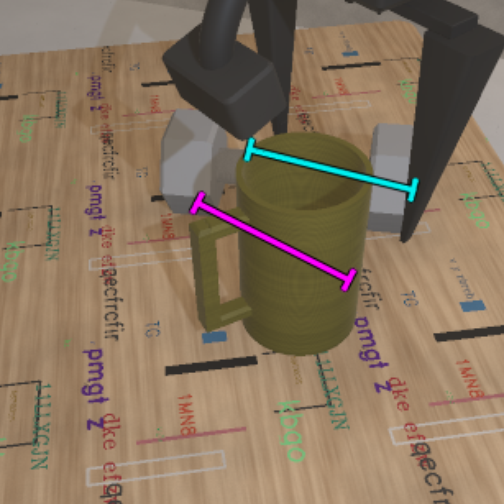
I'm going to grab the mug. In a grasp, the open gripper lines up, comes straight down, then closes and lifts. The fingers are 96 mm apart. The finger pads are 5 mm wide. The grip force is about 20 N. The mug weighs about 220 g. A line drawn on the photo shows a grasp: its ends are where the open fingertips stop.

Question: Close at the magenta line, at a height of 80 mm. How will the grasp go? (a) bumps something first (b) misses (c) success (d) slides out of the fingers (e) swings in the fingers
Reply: c
